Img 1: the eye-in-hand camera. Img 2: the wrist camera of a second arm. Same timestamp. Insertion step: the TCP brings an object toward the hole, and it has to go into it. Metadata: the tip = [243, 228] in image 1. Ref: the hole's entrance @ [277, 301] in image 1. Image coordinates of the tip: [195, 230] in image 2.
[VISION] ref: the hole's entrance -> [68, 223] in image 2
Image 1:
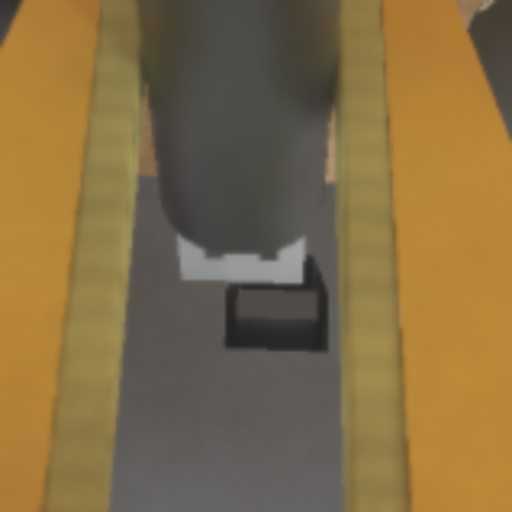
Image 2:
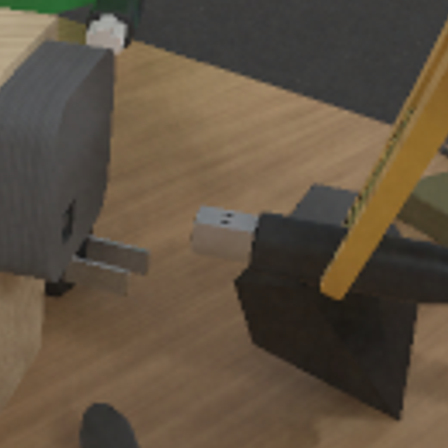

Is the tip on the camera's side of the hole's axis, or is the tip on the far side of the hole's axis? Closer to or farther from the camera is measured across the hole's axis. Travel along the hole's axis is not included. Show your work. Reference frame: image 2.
Image 2: tip at [195, 230], hole at [68, 223]
Image 1: tip at [243, 228], hole at [277, 301]
Let g be the gap along the axis, d the offset away from image 2's camera, and s the offset downward in image 2
s ≈ -2.8 mm
In image 2 it looks 24.5 mm out along the axis: 0.97 g + 0.22 d = 24.5
In image 1 it looks -2.7 mm across the axis (right is positive): -0.93 d + 0.38 s = -2.7
Solving: g = 24.9 mm, d = 1.8 mm
Answer: far side

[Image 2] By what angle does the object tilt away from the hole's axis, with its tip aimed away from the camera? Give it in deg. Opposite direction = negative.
-1

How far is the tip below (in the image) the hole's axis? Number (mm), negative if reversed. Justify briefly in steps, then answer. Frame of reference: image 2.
Tip at [195, 230], hole at [68, 223]
Gap along the axis ≈ 24.7 mm
Pushed straight in, it lands at [72, 209]
Its miss has a component of 14.2 px up in the image
Scale that way ≈ 5.08 px/mm
Offset = 14.2 / 5.08 = 2.8 mm
Answer: -2.8

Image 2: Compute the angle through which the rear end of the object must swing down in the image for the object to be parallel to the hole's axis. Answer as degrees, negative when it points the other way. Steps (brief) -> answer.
Tip at [195, 230]
30 mm back along its center line: [346, 258]
If it were straight, that would be at [347, 255]
The difference has a component of 3.7 px down in the image
At about 5.23 px/mm, that's 3.7 / 5.23 = 0.7 mm
Its rear end leans asin(0.7 / 30) = 1° that way, so its tip points up in the image
Answer: -1
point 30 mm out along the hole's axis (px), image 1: [286, 179]
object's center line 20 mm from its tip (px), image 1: [241, 114]
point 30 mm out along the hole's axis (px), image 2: [218, 248]
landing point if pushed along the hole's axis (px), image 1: [241, 322]
